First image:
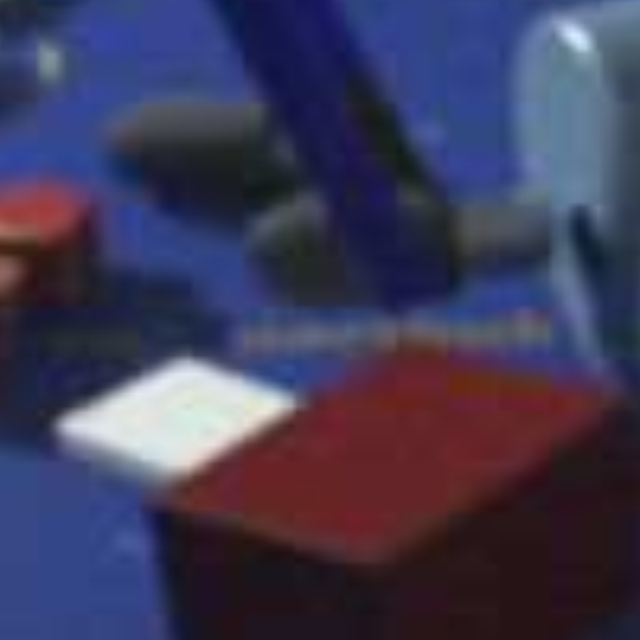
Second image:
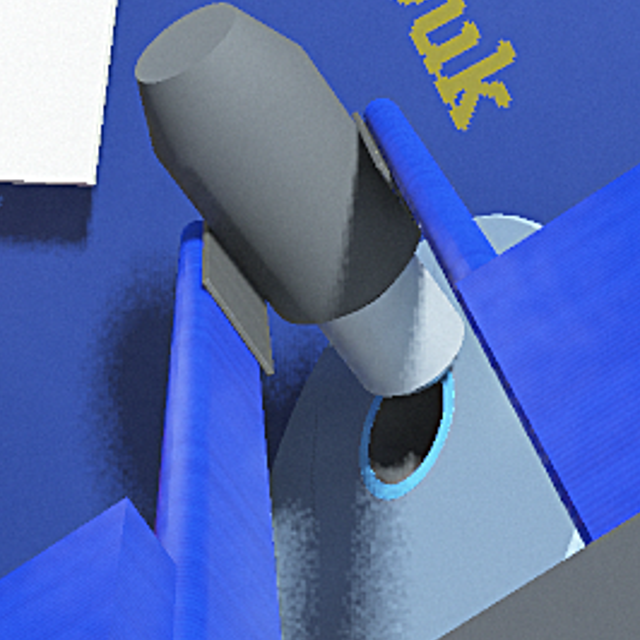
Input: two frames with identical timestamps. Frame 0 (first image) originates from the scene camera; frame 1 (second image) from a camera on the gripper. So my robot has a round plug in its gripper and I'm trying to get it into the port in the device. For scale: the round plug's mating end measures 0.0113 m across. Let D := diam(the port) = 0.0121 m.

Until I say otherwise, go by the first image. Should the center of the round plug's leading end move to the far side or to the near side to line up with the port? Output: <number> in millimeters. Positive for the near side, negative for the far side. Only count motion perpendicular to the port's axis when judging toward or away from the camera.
5.9

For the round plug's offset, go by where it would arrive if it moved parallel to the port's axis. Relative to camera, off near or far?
Far

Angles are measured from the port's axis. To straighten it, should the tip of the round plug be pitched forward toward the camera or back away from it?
The tip should be pitched back away from the camera.

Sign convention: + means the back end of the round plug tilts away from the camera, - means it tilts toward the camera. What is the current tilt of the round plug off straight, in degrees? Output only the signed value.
+24

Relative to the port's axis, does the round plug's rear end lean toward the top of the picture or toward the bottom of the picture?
Up

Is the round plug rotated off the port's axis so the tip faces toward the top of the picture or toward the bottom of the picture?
Down

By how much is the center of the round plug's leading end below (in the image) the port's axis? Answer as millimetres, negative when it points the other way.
-2.7

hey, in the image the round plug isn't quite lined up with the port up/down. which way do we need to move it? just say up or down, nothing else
down
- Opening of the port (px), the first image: (588, 243)
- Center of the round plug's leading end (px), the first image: (552, 231)
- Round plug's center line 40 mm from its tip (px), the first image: (265, 257)
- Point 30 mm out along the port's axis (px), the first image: (382, 298)
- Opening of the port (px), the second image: (405, 424)
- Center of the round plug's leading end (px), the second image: (420, 362)
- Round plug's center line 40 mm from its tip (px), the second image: (192, 51)
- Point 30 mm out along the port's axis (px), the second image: (140, 313)
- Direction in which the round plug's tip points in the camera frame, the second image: [0.55, 0.74, 0.40]
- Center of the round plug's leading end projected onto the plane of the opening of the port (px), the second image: (441, 372)
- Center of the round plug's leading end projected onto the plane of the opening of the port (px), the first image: (570, 227)

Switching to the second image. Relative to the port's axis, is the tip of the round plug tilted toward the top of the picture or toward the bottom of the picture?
Down

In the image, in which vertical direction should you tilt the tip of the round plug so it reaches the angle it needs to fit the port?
Up
